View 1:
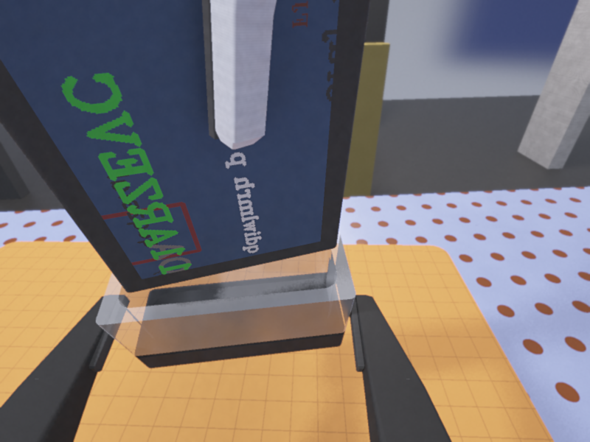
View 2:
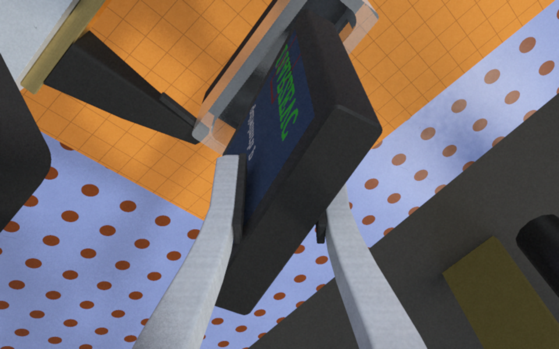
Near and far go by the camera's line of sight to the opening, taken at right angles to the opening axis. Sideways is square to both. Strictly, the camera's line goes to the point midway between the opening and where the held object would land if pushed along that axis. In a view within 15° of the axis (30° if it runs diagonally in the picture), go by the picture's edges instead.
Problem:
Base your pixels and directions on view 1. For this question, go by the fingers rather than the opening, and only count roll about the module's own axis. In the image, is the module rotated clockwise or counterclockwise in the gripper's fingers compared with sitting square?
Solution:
clockwise
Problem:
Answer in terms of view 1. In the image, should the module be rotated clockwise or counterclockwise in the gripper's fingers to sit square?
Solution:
counterclockwise
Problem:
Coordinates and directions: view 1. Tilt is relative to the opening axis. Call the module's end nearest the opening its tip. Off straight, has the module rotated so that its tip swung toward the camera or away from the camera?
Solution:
Toward the camera
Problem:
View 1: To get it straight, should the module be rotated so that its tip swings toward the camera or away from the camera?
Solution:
Away from the camera
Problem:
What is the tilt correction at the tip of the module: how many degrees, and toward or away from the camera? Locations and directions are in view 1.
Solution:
3° away from the camera
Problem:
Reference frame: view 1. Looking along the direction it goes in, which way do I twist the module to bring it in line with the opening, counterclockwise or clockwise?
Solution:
Twist it 9° clockwise.
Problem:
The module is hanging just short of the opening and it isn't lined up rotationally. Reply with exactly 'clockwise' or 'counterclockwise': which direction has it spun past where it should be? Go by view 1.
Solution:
counterclockwise
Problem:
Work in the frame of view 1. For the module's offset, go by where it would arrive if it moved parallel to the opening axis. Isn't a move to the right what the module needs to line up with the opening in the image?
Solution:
No
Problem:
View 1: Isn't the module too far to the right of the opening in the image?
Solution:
Yes
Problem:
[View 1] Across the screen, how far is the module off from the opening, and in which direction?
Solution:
2.5 mm to the right
